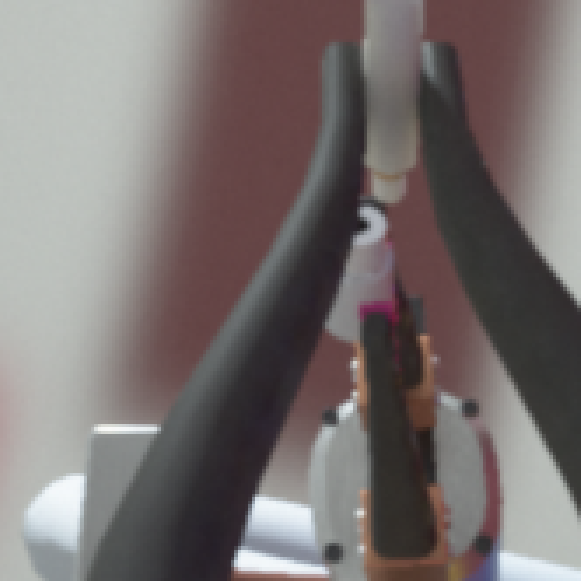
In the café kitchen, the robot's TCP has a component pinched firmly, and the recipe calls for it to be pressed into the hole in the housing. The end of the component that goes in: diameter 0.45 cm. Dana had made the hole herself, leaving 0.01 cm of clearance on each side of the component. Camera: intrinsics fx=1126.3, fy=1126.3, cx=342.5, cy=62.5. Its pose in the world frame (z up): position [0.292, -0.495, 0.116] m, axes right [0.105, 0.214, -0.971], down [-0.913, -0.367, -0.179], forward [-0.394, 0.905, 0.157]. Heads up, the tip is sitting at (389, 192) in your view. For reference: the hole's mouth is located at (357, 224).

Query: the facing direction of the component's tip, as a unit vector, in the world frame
[-0.98, 0.20, -0.06]
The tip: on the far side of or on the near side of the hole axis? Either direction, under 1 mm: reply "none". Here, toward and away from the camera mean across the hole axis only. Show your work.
Tip at (389, 192), hole at (357, 224)
Gap along the axis ≈ 33.4 mm
Pushed straight in, it lands at (386, 352)
Its miss has a component of 126.8 px to the near side
Scale that way ≈ 4.41 px/mm
Offset = 126.8 / 4.41 = 28.8 mm
Answer: near side
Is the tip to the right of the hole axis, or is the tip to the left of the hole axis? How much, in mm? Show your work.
Tip at (389, 192), hole at (357, 224)
Gap along the axis ≈ 33.4 mm
Pushed straight in, it lands at (386, 352)
Its miss has a component of 29.5 px right
Scale that way ≈ 5.99 px/mm
Offset = 29.5 / 5.99 = 4.9 mm
Answer: right, 4.9 mm
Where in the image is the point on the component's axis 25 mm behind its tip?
(393, 41)
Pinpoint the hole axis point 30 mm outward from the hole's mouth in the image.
(356, 89)
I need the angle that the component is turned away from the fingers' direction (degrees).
90 degrees
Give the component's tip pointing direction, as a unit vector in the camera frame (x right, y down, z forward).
[0.00, 0.83, 0.56]
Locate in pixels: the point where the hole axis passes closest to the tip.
(356, 71)
